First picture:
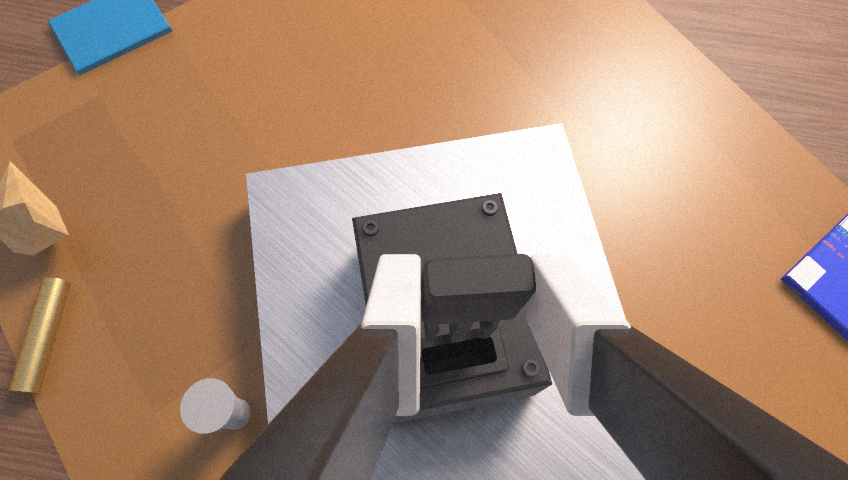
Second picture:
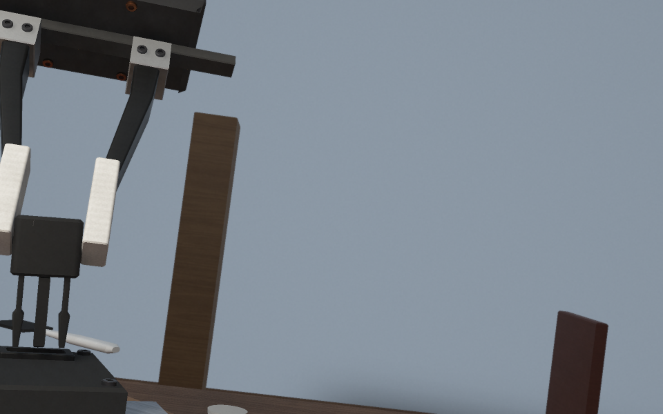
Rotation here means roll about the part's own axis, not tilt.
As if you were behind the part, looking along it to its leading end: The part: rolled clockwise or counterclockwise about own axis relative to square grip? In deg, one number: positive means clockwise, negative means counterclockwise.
-5
